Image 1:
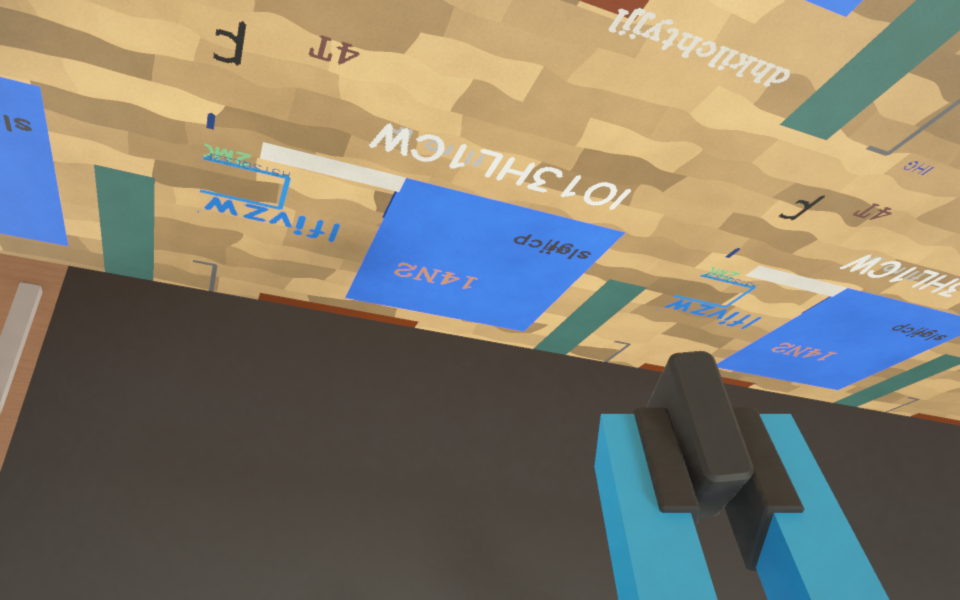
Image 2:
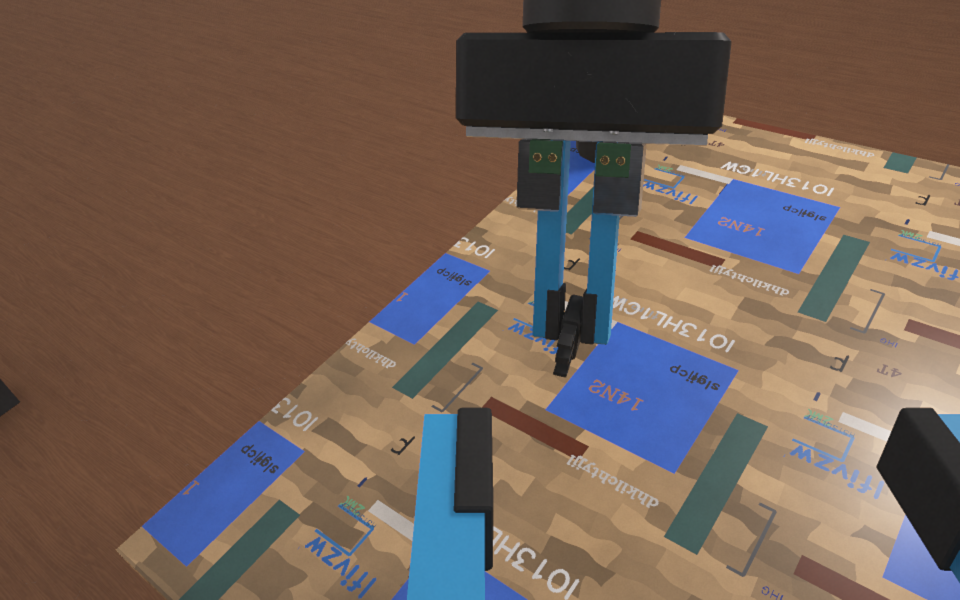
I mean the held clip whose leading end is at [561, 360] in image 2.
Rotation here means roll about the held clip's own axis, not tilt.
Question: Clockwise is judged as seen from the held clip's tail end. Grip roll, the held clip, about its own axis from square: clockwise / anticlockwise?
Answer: anticlockwise
